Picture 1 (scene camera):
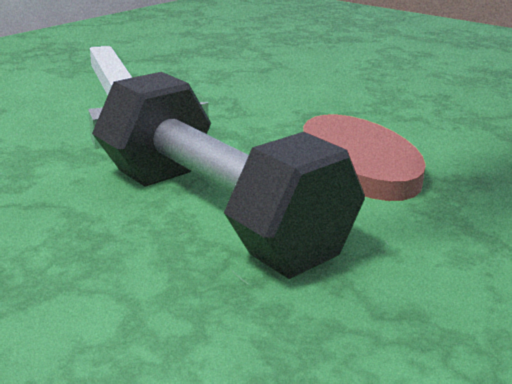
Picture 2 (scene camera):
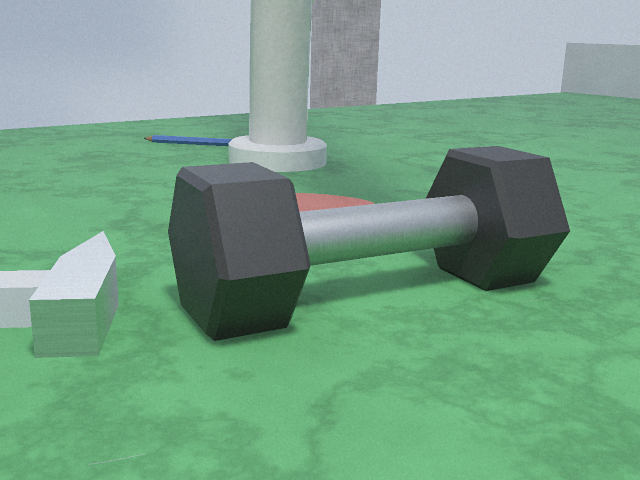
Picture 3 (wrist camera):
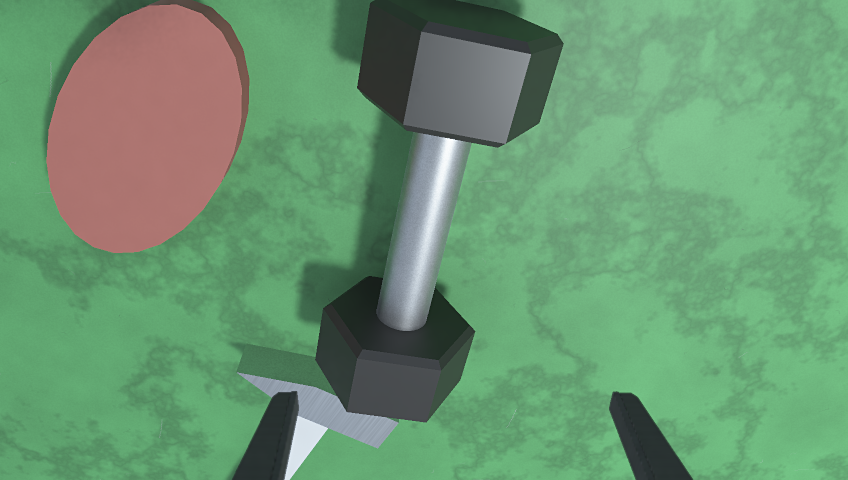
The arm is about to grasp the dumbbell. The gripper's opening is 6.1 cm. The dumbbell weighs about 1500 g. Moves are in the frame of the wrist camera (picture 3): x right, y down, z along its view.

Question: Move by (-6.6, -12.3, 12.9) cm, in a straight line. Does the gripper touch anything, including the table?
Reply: Yes.

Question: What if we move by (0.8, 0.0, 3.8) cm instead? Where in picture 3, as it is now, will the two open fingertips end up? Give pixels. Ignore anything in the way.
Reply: (361, 361) and (599, 362)

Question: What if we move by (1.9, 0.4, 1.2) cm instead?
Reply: (398, 404) and (681, 404)

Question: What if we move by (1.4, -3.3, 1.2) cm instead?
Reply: (374, 231) and (656, 233)
